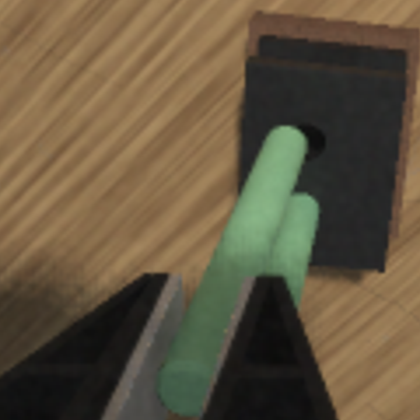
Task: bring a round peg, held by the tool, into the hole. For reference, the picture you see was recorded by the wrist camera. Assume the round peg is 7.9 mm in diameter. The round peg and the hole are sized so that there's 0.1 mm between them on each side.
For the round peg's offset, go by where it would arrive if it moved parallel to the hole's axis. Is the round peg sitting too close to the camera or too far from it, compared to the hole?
Too close
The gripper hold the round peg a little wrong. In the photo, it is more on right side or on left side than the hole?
Left side
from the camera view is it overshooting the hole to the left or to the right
to the left
